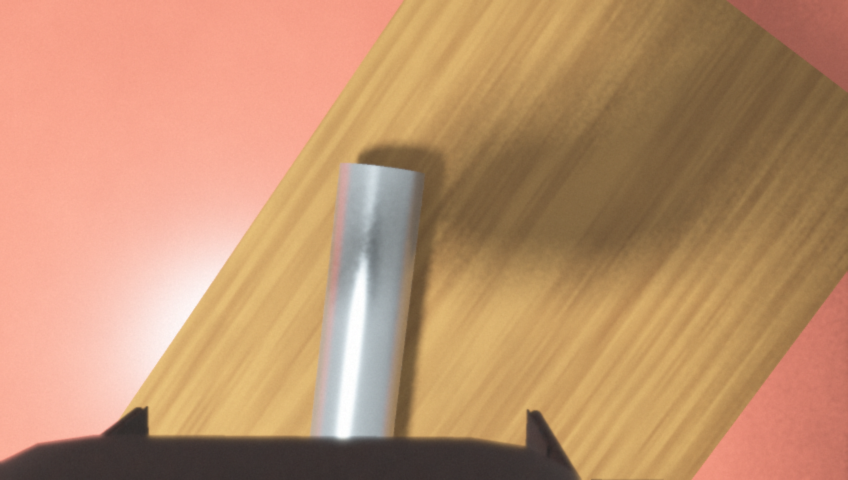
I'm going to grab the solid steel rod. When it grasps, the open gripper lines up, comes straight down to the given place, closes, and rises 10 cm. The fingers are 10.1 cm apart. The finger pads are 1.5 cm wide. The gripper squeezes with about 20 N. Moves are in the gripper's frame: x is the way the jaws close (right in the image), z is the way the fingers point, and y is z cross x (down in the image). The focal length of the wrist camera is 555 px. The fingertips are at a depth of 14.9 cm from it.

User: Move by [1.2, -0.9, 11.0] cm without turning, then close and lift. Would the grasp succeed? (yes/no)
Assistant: yes

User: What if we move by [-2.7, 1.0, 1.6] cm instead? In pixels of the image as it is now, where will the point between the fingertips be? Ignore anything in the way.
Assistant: [253, 443]

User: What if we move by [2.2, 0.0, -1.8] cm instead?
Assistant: [420, 467]

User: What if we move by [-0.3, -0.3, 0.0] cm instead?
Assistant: [328, 424]

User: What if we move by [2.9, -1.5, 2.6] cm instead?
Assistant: [440, 354]
